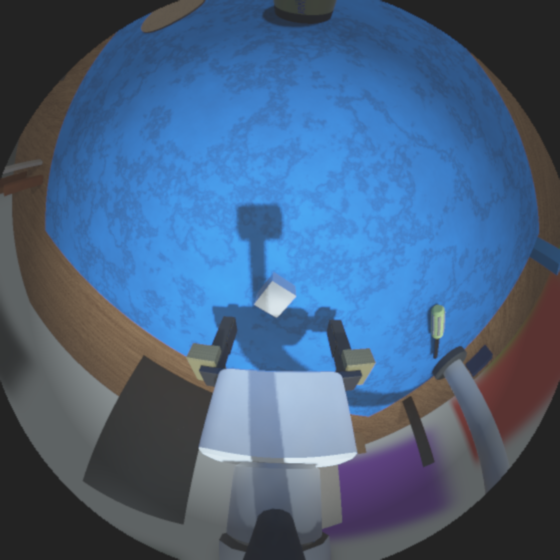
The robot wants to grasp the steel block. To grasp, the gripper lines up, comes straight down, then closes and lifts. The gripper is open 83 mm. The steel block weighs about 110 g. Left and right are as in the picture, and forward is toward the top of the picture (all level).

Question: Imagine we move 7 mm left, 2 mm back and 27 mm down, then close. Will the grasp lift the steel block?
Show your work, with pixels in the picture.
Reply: Open fingertips: (235, 308) and (315, 310)
Their height above the table: 3 mm
Way in: clear.
The fingers overlap it by 15 mm from their tips.
They only catch its edge, so the first finger pushes it aside.
Answer: No.
